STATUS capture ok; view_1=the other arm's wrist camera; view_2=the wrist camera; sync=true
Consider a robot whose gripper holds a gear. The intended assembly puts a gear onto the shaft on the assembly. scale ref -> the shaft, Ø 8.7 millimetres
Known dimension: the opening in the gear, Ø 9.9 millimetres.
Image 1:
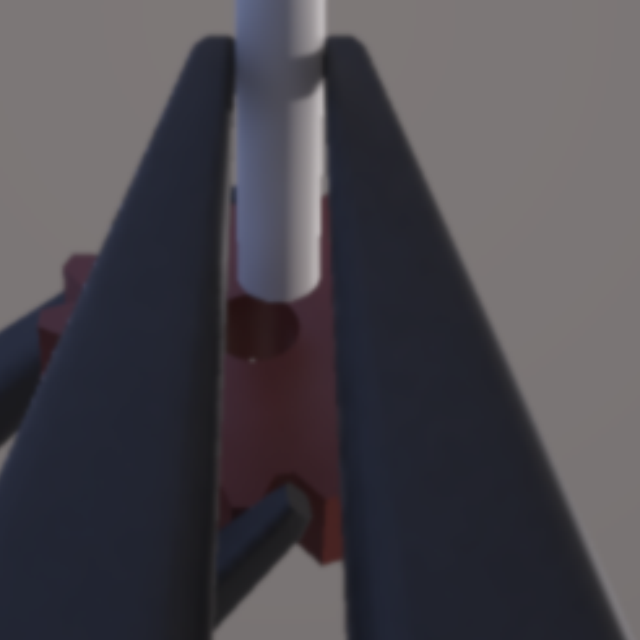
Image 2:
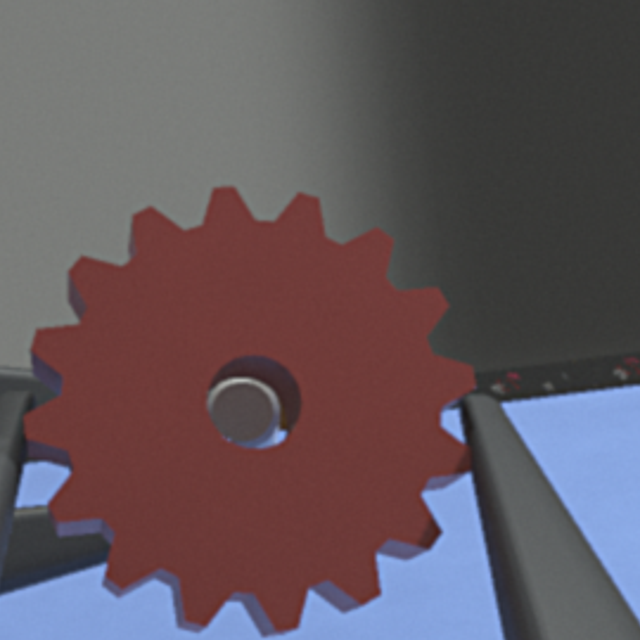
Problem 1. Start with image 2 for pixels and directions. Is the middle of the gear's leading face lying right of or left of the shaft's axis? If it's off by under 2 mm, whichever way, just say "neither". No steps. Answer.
neither
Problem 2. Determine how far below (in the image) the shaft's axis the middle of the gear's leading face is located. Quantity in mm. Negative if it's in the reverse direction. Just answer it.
+2.5
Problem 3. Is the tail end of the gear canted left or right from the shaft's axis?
Right
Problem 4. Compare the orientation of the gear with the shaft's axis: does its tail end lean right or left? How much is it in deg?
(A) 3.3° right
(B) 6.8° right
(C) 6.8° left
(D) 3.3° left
B
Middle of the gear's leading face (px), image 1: (254, 326)
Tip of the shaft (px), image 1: (278, 281)
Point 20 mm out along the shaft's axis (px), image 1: (277, 421)
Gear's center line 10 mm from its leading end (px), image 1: (253, 388)
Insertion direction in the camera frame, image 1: [0.01, -0.88, -0.48]
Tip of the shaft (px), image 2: (242, 411)
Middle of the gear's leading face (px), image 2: (242, 422)
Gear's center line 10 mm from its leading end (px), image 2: (253, 402)
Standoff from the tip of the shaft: 6.0 mm
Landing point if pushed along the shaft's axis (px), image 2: (242, 433)
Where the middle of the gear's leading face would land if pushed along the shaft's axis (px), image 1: (254, 282)
